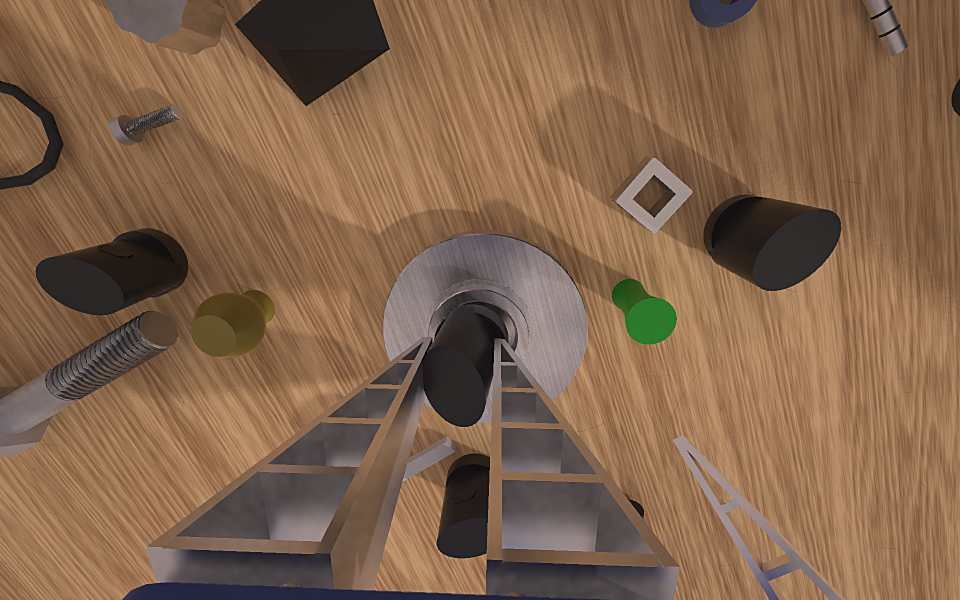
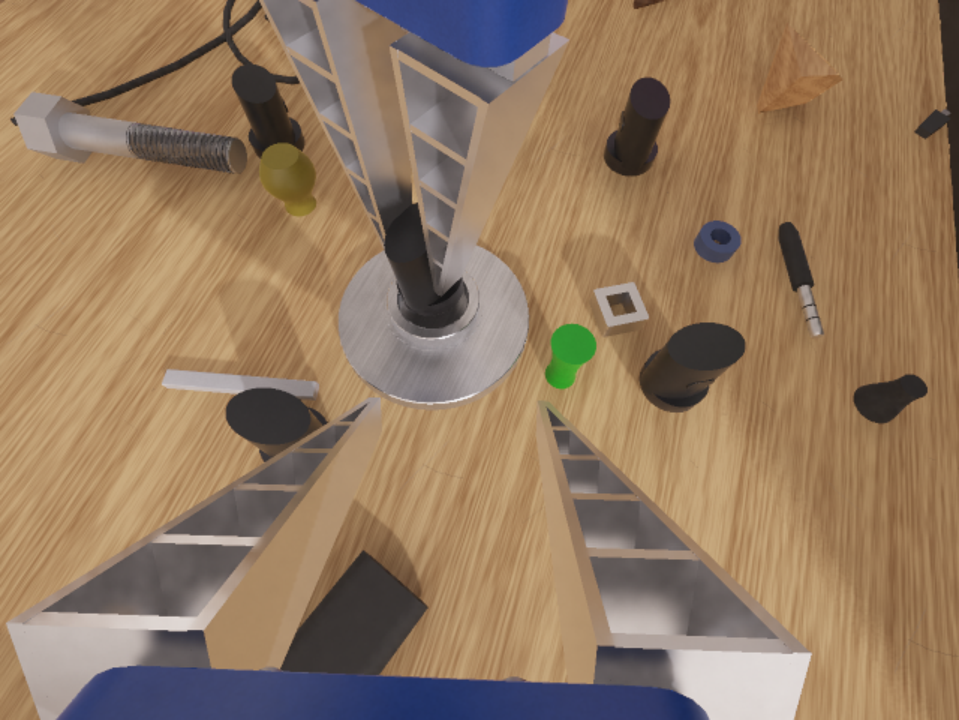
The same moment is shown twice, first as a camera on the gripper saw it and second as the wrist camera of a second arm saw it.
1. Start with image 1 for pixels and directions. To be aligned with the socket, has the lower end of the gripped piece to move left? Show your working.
Leading end at (473,335), socket at (478,337)
Gap along the axis ≈ 2.7 mm
Pushed straight in, it lands at (474,333)
Its miss has a component of 4.7 px left
Scale that way ≈ 2.24 px/mm
Offset = 4.7 / 2.24 = 2.1 mm
So: No
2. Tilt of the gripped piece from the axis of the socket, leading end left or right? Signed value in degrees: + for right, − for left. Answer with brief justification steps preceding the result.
Leading end at (473,335)
30 mm back along its center line: (460,370)
If it were straight, that would be at (469,367)
The difference has a component of 8.7 px left
At about 2.64 px/mm, that's 8.7 / 2.64 = 3.3 mm
Its tail end leans asin(3.3 / 30) = 6° that way, so its leading end points right
So: 6
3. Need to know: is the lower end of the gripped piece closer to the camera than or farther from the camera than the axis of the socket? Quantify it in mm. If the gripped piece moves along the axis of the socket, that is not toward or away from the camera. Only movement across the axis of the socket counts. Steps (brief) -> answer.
Image 1: leading end at (473,335), socket at (478,337)
Image 2: leading end at (432,289), socket at (433,297)
Let g be the gap along the axis, d the offset away from image 1's camera, and s the offset to the right in image 1
s ≈ -2.1 mm
In image 1 it looks -0.6 mm out along the axis: 0.4 g + 0.92 d + 0.01 s = -0.6
In image 2 it looks 3.8 mm out along the axis: 0.53 g - 0.5 d - 0.68 s = 3.8
Solving: g = 2.8 mm, d = -1.8 mm
So: Closer, 1.8 mm
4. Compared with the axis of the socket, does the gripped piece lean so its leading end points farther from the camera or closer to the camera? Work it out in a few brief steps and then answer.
Leading end at (473,335)
30 mm back along its center line: (460,370)
If it were straight, that would be at (469,367)
The difference has a component of 4.4 px farther from the camera
At about 2.36 px/mm, that's 4.4 / 2.36 = 1.9 mm
Its tail end leans asin(1.9 / 30) = 4° that way, so its leading end points closer to the camera
So: Closer
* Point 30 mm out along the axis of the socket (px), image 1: (474,368)
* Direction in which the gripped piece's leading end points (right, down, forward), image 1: [0.15, -0.37, 0.92]
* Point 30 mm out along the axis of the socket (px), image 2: (428,260)
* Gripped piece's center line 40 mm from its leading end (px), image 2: (415,234)
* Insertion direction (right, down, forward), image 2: [-0.02, 0.42, 0.91]
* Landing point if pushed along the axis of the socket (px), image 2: (433,292)
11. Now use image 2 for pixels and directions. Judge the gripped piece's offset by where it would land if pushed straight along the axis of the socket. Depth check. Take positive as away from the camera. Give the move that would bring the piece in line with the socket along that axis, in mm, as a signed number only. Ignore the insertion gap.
-2.8
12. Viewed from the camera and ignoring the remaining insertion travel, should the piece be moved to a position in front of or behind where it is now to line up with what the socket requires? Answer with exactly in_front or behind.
in_front
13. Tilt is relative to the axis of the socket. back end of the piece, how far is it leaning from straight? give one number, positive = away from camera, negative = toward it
+3°
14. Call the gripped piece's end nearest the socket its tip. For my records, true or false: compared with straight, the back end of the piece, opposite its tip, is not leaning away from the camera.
False
